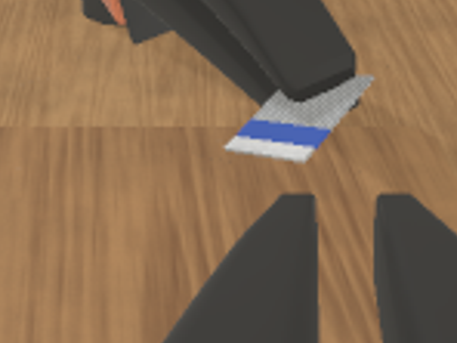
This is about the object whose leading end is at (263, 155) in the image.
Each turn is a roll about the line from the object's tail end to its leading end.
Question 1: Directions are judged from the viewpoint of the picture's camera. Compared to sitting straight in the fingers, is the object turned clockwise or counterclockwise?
Counterclockwise
